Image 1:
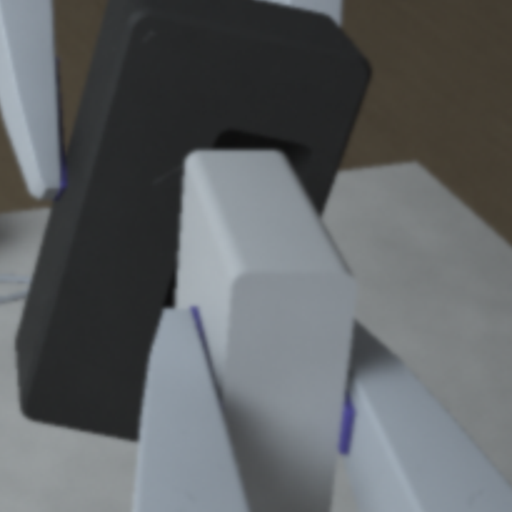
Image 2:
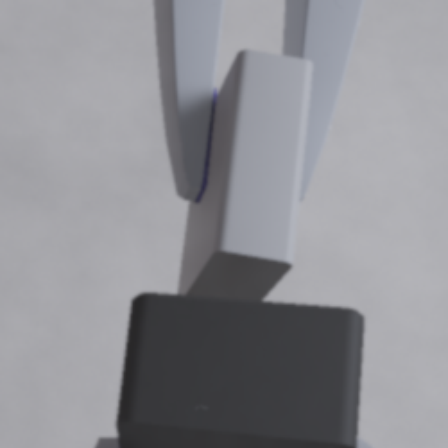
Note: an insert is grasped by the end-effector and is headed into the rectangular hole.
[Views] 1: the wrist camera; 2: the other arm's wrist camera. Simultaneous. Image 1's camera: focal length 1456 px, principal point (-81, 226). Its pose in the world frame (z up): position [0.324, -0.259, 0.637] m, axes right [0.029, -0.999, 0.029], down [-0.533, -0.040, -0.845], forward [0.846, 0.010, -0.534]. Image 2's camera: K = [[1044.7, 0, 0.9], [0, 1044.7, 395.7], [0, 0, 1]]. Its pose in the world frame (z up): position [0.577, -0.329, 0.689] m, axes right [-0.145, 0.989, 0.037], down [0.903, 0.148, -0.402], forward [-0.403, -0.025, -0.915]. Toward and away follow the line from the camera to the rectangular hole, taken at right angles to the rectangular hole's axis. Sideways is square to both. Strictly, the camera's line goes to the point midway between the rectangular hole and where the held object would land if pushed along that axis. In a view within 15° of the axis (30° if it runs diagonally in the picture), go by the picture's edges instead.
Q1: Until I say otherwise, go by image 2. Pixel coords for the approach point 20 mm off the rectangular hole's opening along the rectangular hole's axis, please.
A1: (213, 252)
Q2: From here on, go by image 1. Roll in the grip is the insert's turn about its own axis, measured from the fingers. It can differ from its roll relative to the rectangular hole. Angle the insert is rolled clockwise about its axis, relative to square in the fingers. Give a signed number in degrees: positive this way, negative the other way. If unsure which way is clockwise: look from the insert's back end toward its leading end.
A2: 0
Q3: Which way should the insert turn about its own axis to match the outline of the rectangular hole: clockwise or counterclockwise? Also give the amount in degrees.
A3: 13 degrees clockwise
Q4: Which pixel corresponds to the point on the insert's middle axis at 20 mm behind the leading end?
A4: (255, 336)
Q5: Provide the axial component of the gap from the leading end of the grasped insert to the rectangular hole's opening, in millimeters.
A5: 12.3
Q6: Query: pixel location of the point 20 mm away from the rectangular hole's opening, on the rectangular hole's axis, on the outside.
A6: (260, 310)
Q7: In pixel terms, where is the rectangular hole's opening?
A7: (233, 244)
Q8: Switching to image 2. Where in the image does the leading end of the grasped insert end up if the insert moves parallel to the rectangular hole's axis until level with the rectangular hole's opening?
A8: (222, 357)
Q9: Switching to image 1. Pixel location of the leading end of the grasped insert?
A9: (228, 265)
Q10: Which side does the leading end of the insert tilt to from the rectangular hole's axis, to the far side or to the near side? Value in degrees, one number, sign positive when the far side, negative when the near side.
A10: 1
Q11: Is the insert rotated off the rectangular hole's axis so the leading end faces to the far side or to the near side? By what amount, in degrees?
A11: 1 degree to the far side
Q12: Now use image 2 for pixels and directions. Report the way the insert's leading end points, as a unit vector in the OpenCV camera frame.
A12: [-0.16, 0.95, -0.25]
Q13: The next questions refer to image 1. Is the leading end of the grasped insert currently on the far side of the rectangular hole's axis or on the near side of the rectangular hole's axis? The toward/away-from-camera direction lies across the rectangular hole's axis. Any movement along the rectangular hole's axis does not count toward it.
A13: near side
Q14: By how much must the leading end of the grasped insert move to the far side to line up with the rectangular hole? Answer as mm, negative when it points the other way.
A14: 3.5
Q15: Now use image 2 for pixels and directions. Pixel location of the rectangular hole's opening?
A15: (202, 359)
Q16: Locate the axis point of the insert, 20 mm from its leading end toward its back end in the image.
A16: (241, 185)
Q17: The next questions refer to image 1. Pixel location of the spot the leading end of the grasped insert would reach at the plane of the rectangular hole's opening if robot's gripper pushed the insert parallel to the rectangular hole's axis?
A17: (213, 227)
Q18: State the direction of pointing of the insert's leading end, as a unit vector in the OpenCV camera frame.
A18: [0.04, -0.39, 0.92]
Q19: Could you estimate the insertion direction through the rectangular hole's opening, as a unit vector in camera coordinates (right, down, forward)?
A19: [0.02, -0.40, 0.91]
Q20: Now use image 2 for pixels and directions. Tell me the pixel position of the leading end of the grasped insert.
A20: (229, 290)
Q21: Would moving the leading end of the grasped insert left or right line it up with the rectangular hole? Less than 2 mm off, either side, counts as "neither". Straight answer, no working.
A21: left
